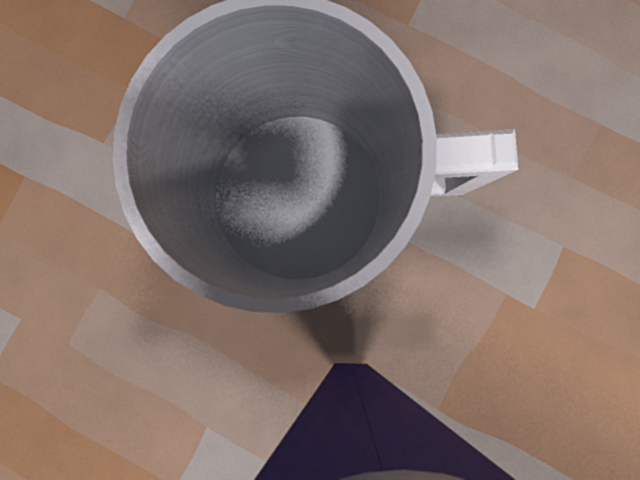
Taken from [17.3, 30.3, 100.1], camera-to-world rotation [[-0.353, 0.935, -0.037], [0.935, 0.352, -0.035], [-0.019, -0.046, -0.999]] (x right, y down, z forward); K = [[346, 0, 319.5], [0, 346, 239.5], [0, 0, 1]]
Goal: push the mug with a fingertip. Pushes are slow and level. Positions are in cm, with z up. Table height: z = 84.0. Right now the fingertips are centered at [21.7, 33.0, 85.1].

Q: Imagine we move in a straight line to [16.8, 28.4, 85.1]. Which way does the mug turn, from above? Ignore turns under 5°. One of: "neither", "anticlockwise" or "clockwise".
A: clockwise

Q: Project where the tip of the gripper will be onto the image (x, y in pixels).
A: [290, 231]

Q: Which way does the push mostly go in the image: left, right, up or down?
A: up

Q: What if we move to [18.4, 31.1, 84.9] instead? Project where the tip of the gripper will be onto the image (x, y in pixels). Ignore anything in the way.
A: [336, 287]

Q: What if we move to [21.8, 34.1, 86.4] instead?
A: [379, 399]
